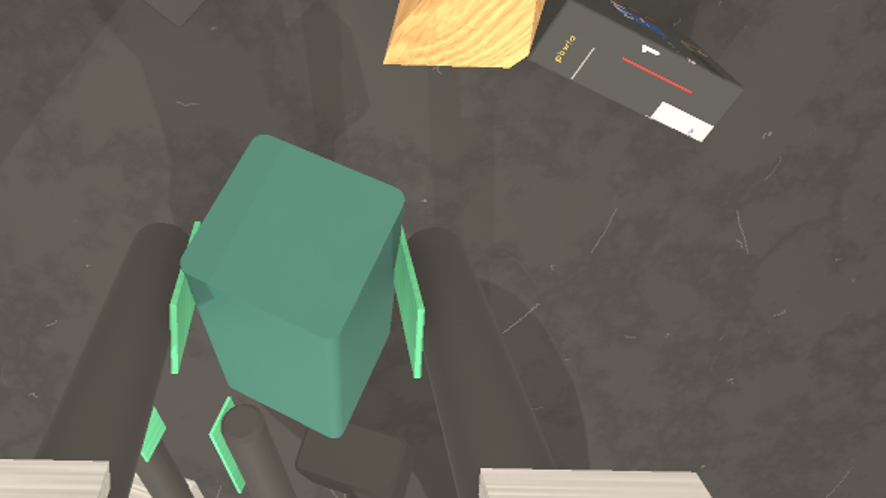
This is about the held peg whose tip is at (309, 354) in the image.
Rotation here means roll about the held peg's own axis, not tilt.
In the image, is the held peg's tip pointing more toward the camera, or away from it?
away
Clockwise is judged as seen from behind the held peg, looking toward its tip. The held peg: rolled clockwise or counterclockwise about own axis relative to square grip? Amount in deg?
clockwise, 25.9°
